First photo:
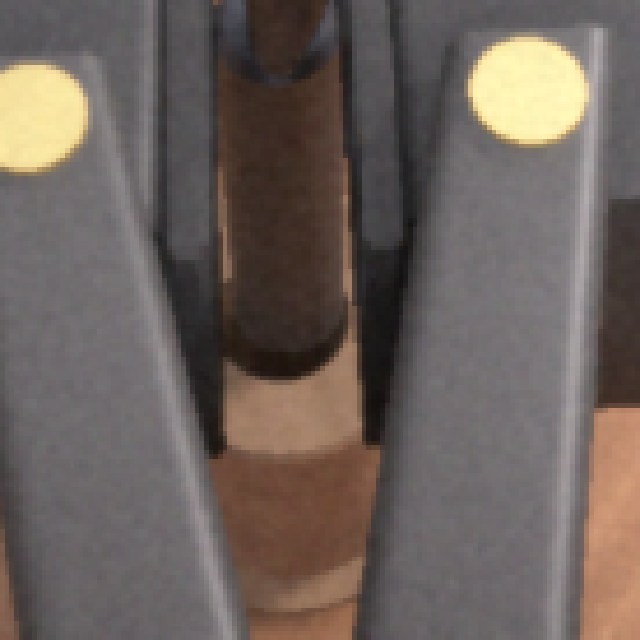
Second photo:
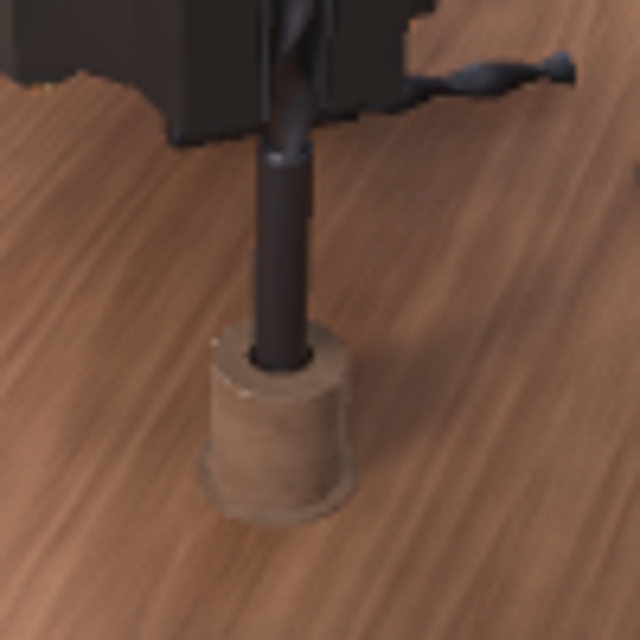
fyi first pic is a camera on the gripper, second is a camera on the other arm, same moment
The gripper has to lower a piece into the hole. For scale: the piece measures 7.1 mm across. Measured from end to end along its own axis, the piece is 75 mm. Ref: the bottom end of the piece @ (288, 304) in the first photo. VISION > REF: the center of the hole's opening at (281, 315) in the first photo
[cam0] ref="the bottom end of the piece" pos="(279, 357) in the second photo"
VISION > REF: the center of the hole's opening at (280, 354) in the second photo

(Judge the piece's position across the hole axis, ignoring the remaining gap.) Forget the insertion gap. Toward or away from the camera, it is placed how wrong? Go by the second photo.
Too much toward the camera

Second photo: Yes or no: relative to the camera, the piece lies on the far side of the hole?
No

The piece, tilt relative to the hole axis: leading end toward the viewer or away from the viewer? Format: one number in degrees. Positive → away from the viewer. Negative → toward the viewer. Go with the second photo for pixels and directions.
+0.3
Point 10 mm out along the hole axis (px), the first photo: (277, 242)
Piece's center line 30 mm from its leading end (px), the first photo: (277, 56)
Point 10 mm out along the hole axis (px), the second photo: (282, 294)
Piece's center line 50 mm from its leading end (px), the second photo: (289, 27)
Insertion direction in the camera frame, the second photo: [-0.04, 0.74, 0.67]
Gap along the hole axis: 0.2 mm
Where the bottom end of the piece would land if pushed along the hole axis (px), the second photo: (279, 358)
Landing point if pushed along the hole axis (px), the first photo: (288, 305)
